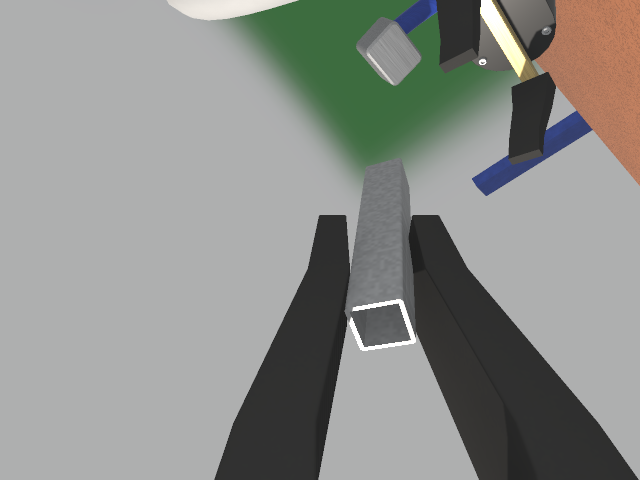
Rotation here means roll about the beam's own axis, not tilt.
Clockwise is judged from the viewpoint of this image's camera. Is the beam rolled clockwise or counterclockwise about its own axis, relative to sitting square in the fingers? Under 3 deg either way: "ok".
counterclockwise

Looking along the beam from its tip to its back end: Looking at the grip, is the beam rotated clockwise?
yes

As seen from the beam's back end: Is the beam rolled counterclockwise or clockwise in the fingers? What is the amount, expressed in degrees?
20 deg counterclockwise

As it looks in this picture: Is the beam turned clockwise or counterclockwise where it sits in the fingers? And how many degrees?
20 deg counterclockwise
